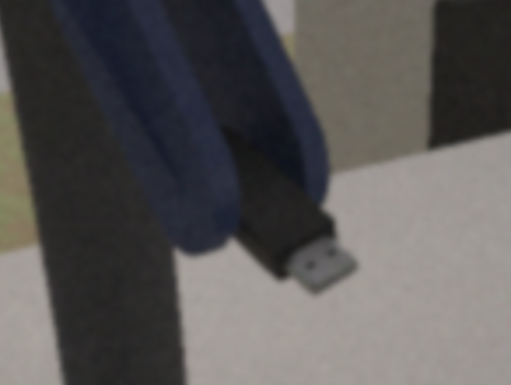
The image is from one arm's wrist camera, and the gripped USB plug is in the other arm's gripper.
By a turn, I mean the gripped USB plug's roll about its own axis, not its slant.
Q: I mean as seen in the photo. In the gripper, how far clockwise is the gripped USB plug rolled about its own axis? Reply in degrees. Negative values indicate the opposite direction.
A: -16

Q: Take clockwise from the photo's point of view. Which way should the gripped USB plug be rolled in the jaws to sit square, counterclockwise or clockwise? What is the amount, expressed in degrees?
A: clockwise, 16°
